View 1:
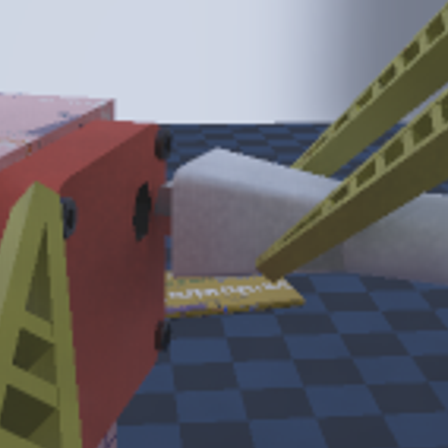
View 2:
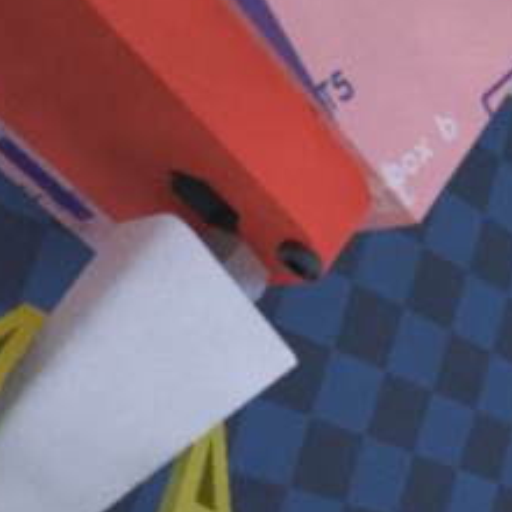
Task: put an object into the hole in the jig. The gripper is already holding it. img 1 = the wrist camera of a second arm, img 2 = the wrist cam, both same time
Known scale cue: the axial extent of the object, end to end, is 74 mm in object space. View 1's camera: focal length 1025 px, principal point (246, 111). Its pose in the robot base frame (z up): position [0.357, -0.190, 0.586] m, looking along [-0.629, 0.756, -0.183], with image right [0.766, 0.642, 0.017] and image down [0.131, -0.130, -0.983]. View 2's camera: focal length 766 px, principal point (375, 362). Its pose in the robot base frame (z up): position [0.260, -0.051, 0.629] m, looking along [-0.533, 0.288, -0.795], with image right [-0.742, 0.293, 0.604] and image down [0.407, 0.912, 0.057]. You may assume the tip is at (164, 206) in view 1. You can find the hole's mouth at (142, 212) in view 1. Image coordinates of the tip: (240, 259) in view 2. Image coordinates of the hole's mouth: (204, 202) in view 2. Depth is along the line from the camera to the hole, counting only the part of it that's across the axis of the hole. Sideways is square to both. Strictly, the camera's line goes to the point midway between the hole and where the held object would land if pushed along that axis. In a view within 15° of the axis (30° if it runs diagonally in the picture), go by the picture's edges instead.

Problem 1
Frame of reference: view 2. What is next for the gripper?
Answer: Tilt the object's tail end 6.8° to the right and 2.1° further from the camera, pivoting on its tip. Move the object 8.9 mm to the left and 4.2 mm nearer to the camera. Then guide it straight in.
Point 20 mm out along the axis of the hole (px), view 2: (115, 311)
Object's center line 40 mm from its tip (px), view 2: (35, 465)
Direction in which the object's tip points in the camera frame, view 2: [0.59, -0.71, 0.39]
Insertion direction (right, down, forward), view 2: [0.51, -0.79, 0.33]
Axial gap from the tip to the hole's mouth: 1.8 mm
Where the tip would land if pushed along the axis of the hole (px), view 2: (247, 250)
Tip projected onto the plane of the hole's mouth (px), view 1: (156, 206)
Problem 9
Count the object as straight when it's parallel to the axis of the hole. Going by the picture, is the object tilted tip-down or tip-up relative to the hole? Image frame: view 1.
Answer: tip-up
